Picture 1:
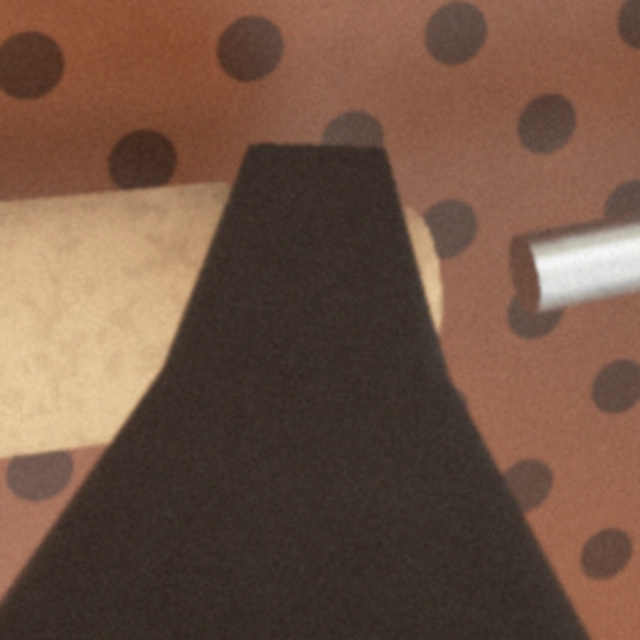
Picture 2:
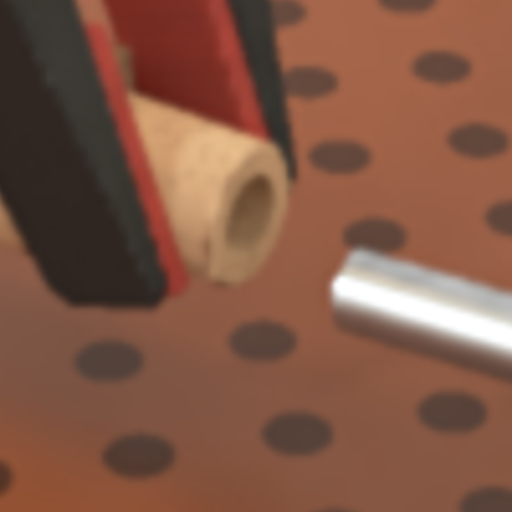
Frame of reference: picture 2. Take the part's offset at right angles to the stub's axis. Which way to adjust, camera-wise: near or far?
Near.
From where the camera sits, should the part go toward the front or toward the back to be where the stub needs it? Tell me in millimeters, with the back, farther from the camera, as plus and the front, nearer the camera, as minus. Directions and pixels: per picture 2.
-1 mm
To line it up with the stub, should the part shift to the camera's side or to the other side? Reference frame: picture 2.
the camera's side
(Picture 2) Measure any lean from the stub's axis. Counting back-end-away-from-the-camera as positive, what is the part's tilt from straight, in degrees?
4 degrees
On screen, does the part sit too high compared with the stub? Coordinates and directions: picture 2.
Yes
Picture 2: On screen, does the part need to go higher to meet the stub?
No
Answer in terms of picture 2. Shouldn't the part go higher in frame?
No
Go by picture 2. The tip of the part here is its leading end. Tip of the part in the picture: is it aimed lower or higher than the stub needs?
lower
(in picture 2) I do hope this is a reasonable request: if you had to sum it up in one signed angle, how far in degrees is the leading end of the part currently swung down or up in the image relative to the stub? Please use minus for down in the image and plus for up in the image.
-3°
